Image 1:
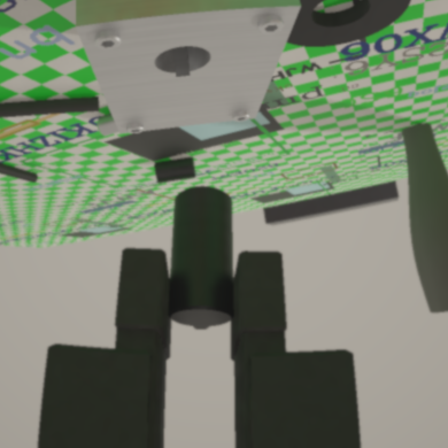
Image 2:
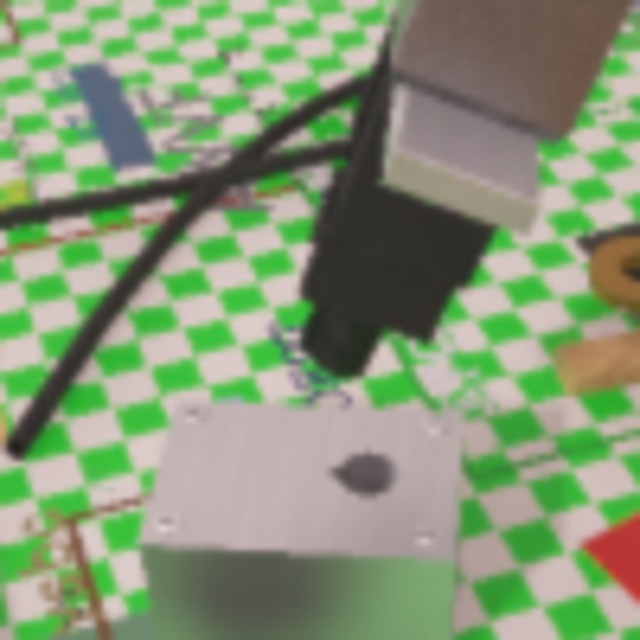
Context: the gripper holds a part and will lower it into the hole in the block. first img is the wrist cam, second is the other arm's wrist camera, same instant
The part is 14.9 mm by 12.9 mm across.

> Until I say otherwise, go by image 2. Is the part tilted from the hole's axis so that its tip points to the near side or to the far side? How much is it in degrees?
7 degrees to the near side
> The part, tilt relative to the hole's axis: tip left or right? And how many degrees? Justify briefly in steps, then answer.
Tip at (336, 361)
10 mm back along its center line: (353, 320)
If it were straight, that would be at (334, 321)
The difference has a component of 19.7 px right
At about 5.15 px/mm, that's 19.7 / 5.15 = 3.8 mm
Its tail end leans asin(3.8 / 10) = 22° that way, so its tip points left
Answer: 22 degrees left
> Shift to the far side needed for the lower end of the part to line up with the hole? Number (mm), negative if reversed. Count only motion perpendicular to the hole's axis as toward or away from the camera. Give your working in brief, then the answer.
Image 2: tip at (336, 361), hole at (368, 473)
Image 1: tip at (203, 200), hole at (182, 60)
Let g be the gap along the axis, d the offset away from image 2's camera, and s the offset to the right in image 2
s ≈ -5.6 mm
In image 2 it looks 22.6 mm out along the axis: 0.71 g + 0.7 d + 0.01 s = 22.6
In image 1 it looks 0.5 mm across the axis (right is positive): -1.0 d - 0.08 s = 0.5
Solving: g = 32.0 mm, d = -0.1 mm
Answer: 0.1
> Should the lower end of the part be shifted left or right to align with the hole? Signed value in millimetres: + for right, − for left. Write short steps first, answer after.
Tip at (336, 361), hole at (368, 473)
Gap along the axis ≈ 31.9 mm
Pushed straight in, it lands at (342, 475)
Its miss has a component of 26.3 px left
Scale that way ≈ 4.67 px/mm
Offset = 26.3 / 4.67 = 5.6 mm
Answer: 5.6
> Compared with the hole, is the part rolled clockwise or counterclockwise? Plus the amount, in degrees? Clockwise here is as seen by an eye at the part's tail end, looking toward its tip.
0 degrees
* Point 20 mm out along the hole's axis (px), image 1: (193, 142)
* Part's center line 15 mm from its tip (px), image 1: (202, 262)
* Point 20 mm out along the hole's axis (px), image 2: (366, 404)
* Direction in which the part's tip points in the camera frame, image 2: [-0.36, 0.73, 0.58]
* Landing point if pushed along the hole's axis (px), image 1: (186, 70)
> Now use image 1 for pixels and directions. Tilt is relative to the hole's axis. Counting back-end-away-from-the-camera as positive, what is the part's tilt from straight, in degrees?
-22 degrees
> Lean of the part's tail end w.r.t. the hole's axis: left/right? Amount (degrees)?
8 degrees left
